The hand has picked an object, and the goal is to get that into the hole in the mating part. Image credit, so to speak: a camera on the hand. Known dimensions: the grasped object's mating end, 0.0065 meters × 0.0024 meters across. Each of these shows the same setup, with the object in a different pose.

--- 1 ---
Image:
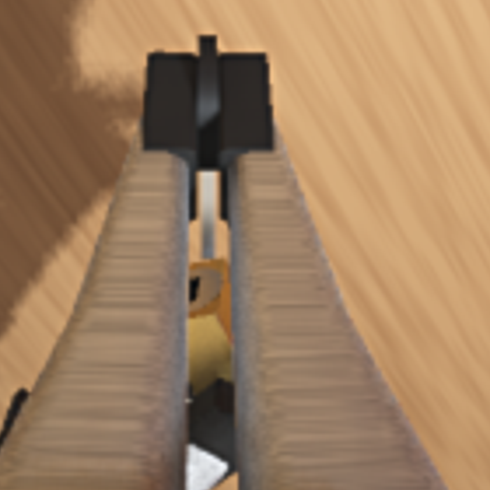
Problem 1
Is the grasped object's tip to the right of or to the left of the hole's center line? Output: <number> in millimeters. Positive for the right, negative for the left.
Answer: 5.8
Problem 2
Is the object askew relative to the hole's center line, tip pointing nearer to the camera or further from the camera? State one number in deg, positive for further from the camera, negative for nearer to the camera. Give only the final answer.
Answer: 14
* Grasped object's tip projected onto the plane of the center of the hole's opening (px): [211, 261]

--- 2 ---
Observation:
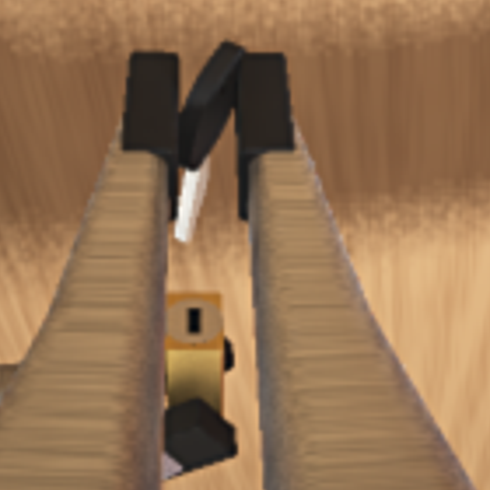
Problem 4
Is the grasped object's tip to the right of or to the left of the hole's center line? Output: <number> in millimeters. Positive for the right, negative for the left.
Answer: -1.3
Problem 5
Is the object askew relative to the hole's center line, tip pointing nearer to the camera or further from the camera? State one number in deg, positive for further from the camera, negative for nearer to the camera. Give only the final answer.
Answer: 8
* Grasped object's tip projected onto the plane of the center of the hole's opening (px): [187, 320]

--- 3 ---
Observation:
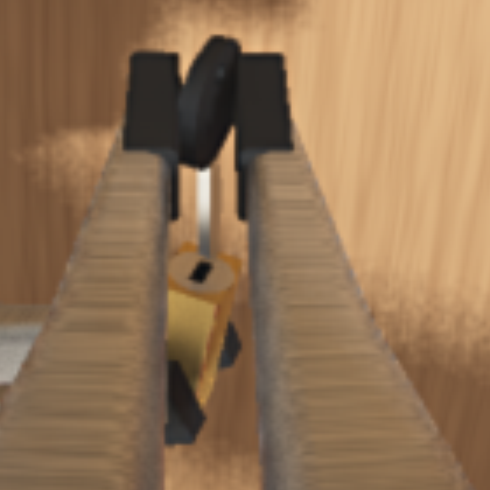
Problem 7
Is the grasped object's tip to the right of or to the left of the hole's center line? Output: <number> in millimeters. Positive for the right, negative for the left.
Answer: 1.1
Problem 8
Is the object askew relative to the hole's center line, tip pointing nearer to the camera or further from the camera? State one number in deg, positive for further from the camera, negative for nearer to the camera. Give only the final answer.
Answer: 11
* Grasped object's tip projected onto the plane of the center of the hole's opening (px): [210, 258]
